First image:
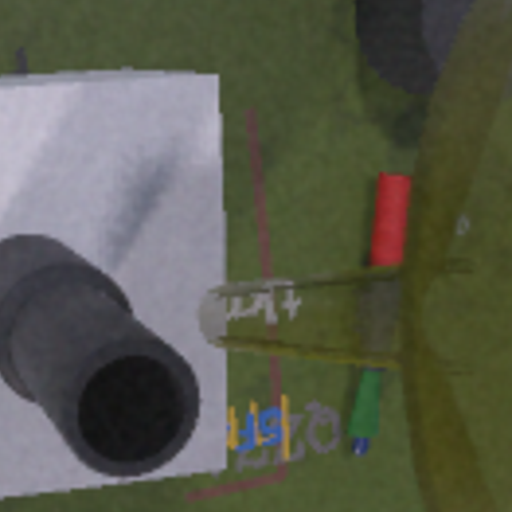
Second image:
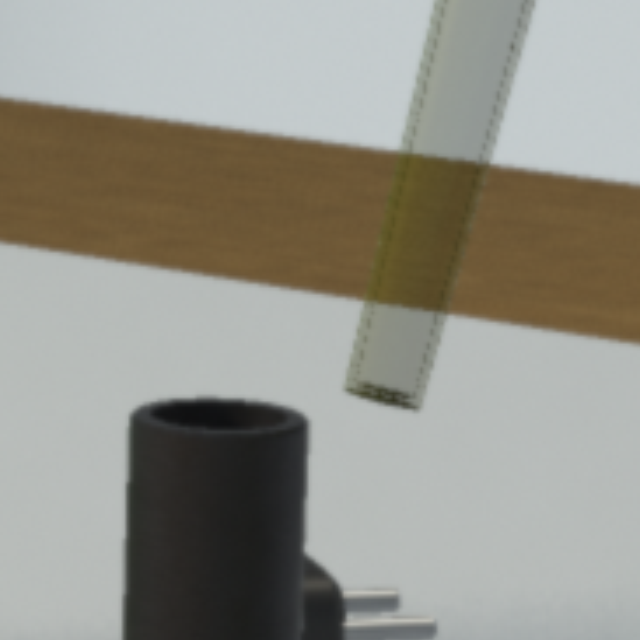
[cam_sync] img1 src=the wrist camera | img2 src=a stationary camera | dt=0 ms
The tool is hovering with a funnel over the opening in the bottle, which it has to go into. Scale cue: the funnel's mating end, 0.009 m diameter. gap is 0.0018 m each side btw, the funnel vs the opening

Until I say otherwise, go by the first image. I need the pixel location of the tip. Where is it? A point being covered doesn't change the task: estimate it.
(227, 316)
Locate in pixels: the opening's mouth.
(132, 410)
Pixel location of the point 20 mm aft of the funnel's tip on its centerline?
(314, 316)
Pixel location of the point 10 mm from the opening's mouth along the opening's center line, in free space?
(158, 438)
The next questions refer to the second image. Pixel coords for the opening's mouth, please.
(219, 415)
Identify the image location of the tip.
(382, 399)
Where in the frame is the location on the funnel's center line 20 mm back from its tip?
(437, 185)
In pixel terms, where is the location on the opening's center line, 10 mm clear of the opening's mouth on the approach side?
(223, 307)
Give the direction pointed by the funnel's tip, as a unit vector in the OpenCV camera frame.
[-0.25, 0.96, 0.10]
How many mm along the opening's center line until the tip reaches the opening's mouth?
2.3 mm
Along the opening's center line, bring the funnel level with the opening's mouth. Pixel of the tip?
(381, 424)
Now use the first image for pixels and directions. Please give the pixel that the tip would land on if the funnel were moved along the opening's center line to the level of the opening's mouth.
(220, 312)
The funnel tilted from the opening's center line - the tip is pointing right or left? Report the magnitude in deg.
4 degrees left
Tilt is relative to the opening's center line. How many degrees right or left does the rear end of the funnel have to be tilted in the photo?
4° left.
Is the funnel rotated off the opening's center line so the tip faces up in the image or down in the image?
down
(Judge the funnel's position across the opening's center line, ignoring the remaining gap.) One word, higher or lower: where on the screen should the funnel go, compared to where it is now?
lower
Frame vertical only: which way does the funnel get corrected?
Toward the bottom
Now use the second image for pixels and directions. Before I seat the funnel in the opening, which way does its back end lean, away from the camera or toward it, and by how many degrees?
Away from the camera, by 5 degrees.
